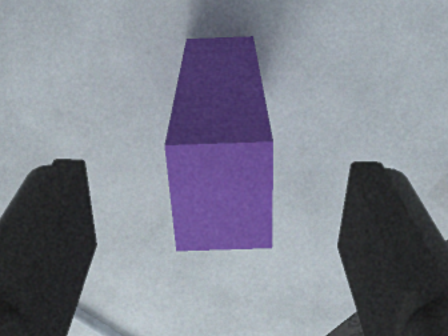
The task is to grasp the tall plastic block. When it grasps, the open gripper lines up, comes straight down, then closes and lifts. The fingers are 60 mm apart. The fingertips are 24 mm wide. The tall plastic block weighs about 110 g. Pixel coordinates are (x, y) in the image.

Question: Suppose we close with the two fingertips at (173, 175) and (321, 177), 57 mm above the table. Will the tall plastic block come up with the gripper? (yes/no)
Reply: yes
